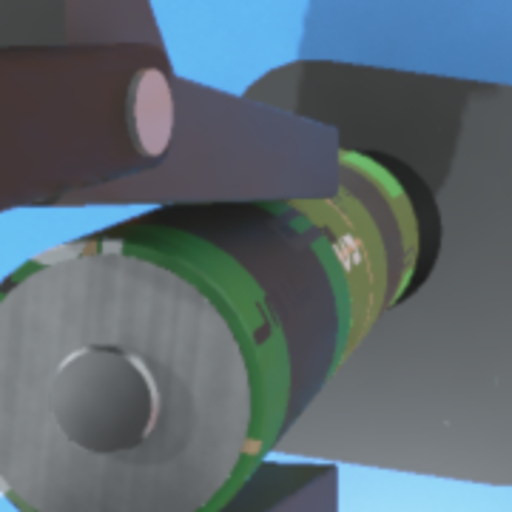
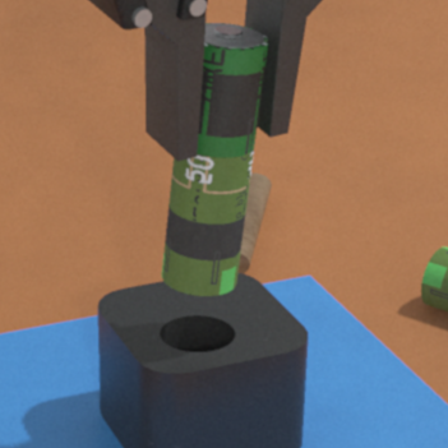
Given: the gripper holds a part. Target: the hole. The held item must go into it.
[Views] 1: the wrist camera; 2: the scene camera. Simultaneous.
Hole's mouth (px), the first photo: (358, 231)
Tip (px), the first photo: (329, 238)
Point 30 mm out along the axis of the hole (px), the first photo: (318, 249)
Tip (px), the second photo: (198, 279)
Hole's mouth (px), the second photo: (197, 333)
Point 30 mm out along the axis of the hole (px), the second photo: (198, 237)
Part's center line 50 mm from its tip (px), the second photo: (218, 109)
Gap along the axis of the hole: 17.7 mm
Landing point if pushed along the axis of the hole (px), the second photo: (198, 335)
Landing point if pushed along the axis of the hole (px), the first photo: (351, 228)

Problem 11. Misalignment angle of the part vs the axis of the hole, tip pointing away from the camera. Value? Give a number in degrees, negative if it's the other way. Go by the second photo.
0

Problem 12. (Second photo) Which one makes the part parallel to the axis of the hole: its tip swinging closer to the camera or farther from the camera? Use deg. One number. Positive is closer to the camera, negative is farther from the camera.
0

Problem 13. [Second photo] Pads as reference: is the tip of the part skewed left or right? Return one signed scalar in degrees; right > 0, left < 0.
-6

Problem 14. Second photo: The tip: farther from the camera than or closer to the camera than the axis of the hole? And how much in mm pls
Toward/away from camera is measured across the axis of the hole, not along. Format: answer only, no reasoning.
Closer, 1.0 mm

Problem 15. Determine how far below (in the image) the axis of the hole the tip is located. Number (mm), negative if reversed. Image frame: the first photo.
-0.4

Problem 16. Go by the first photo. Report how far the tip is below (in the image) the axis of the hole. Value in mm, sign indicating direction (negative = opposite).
-0.4
